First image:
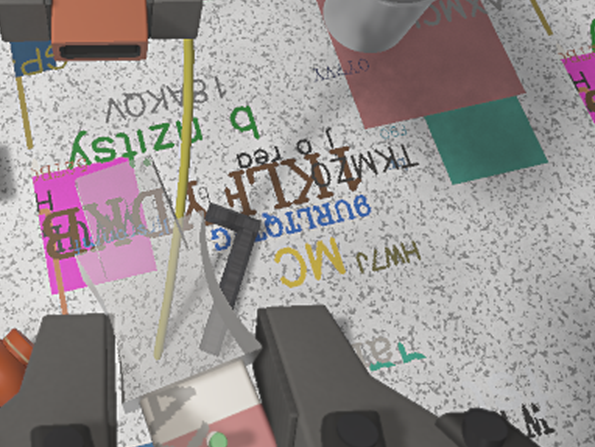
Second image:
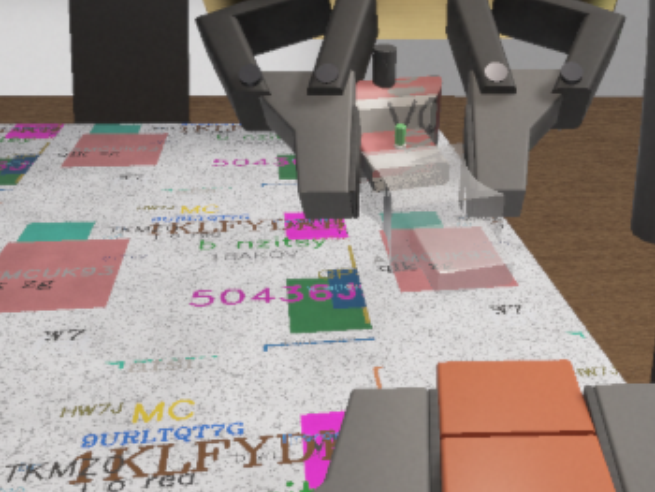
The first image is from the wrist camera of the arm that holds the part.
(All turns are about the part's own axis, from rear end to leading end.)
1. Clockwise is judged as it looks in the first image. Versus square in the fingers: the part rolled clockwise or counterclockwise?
counterclockwise
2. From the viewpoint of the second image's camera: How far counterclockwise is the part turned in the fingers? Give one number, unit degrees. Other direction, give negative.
-3
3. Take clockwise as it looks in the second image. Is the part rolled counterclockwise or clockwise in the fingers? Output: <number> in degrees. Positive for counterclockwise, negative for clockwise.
-3
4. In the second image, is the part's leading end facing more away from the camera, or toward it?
toward
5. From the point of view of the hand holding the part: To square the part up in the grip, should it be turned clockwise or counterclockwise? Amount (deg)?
clockwise, 3°
